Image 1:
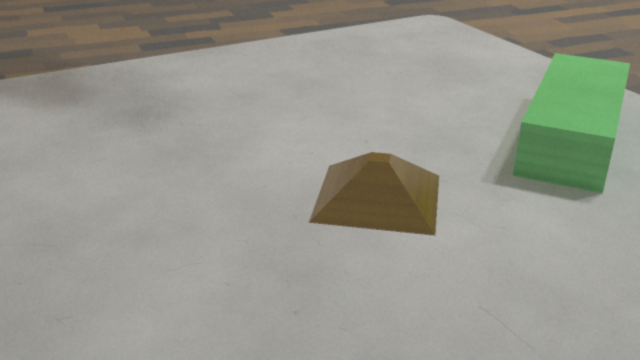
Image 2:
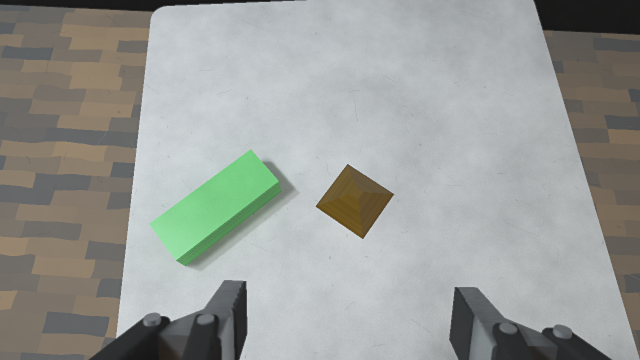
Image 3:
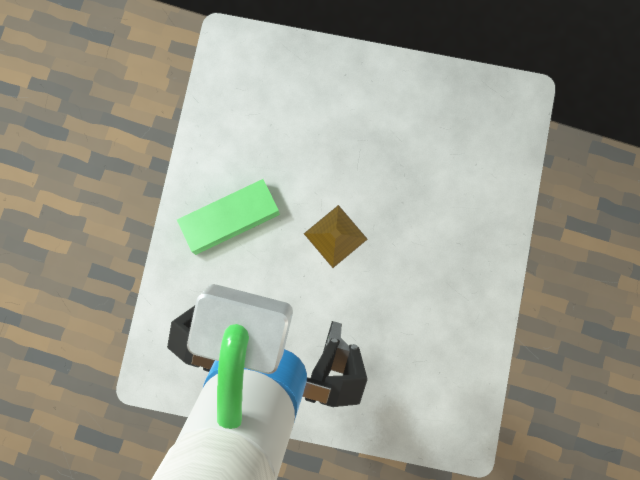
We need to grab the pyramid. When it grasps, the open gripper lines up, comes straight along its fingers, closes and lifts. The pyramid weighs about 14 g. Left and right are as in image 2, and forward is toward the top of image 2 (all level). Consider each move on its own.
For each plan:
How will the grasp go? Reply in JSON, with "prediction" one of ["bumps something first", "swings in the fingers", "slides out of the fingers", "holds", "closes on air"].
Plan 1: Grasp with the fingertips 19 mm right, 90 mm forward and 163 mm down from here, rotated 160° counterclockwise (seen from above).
{"prediction": "slides out of the fingers"}
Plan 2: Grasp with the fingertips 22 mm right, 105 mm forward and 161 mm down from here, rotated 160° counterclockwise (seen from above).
{"prediction": "slides out of the fingers"}
